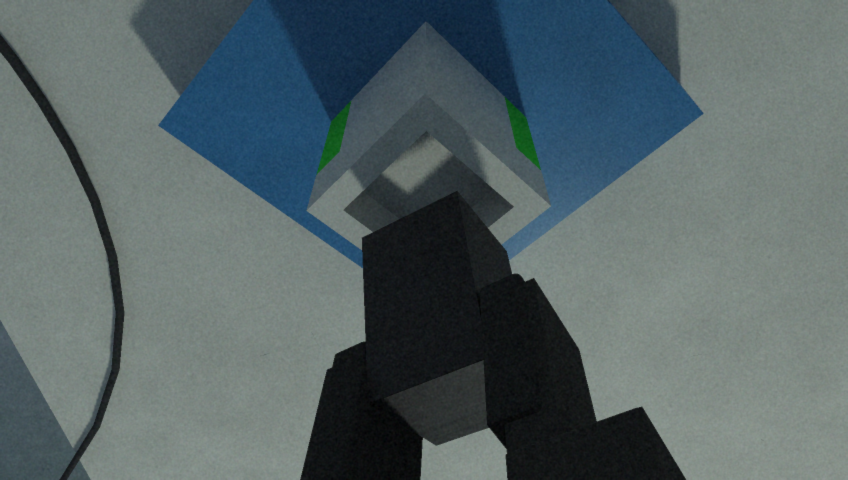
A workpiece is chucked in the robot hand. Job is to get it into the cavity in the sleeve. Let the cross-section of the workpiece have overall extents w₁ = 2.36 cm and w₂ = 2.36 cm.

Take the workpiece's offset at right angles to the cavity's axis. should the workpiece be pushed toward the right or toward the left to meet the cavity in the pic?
toward the left
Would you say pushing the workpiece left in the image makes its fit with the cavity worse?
No
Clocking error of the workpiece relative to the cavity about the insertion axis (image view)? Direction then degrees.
CW 15 deg
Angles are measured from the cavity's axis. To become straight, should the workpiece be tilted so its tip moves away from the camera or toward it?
It should be tilted so its tip moves away from the camera.
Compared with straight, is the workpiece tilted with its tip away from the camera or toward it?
It's tilted with its tip toward the camera.
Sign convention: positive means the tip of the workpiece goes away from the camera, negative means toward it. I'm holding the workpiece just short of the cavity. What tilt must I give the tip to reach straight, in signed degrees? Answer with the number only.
12
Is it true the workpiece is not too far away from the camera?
No
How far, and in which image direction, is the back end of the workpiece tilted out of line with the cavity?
6° to the right
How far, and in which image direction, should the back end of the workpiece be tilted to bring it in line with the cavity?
6° to the left
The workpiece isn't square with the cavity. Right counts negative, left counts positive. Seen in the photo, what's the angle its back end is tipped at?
-6°
